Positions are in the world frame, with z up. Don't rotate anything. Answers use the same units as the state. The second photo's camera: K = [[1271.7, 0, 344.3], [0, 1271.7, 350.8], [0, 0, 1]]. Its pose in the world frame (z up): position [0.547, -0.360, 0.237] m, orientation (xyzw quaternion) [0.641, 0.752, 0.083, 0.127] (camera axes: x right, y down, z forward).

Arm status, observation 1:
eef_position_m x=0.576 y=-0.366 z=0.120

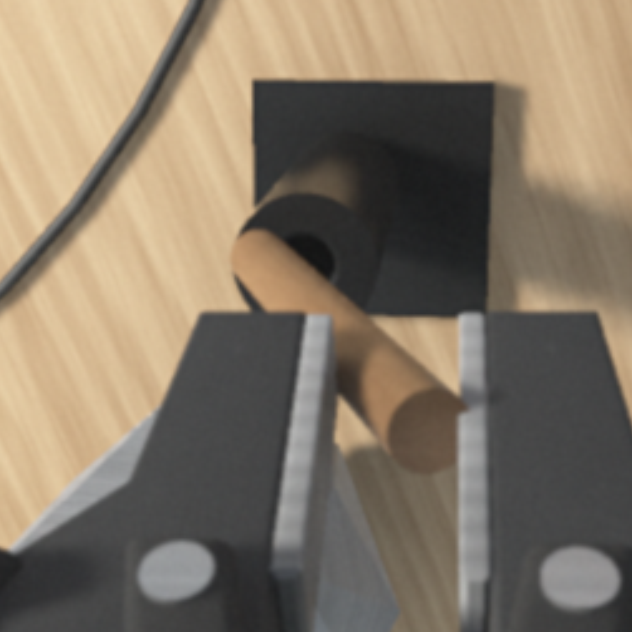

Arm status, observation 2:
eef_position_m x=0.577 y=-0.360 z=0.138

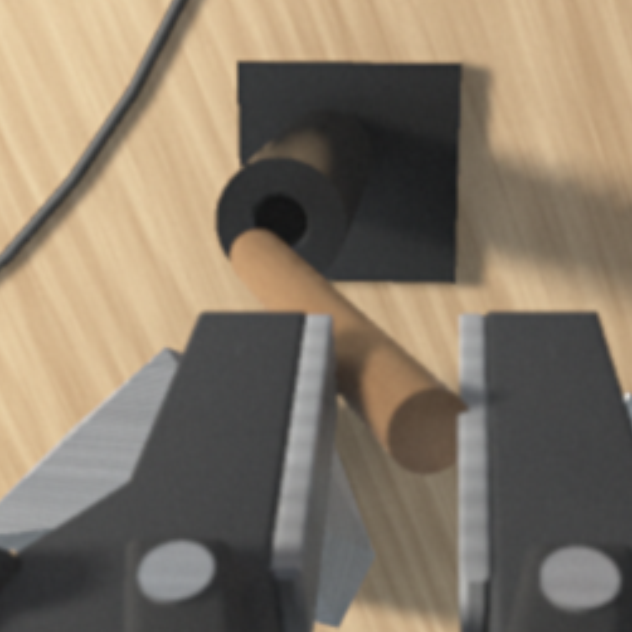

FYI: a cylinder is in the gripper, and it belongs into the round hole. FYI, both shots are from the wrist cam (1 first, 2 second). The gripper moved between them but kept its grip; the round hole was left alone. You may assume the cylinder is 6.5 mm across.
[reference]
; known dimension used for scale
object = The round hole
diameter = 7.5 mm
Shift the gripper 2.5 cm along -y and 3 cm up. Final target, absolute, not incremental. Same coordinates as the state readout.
x=0.577 y=-0.385 z=0.168
